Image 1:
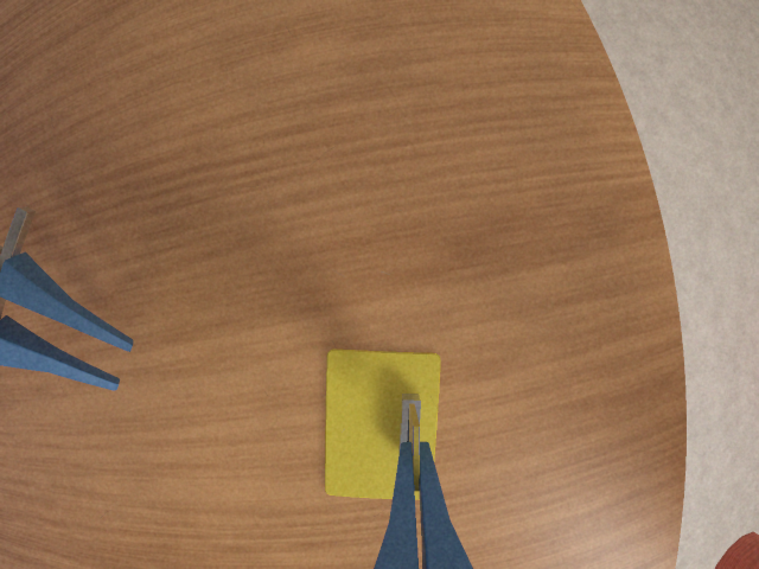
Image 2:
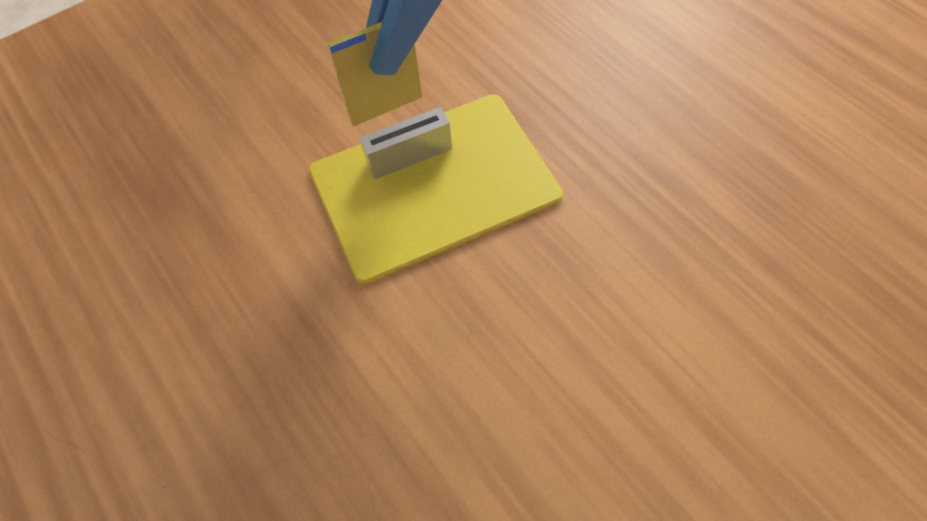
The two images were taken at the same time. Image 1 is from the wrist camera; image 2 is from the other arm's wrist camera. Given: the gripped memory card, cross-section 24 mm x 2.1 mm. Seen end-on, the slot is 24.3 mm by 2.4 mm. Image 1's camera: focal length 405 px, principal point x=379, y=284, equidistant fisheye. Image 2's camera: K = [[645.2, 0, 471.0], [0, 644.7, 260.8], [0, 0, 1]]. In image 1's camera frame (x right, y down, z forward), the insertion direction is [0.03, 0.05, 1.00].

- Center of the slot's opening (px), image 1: x=410, y=432
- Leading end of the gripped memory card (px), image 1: x=411, y=431
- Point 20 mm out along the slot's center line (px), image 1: x=412, y=448
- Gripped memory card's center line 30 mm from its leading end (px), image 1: x=416, y=457
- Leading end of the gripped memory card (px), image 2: x=386, y=110
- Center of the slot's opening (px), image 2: x=404, y=130
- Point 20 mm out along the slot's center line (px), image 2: x=396, y=87
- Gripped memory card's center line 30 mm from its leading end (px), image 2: x=370, y=35
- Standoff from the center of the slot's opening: 12.2 mm
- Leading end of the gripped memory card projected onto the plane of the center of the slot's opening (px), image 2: x=392, y=135
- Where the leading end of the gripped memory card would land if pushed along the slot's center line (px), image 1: x=410, y=423

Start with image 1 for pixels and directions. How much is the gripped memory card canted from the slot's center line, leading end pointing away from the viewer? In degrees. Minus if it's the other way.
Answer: 0

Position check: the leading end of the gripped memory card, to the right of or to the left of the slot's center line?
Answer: Right

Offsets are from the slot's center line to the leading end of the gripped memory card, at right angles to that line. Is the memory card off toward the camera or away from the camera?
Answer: toward the camera

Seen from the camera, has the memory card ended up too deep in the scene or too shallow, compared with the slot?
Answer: Too shallow

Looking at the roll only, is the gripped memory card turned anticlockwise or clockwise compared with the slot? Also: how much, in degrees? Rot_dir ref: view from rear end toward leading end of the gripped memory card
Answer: Anticlockwise, 3°
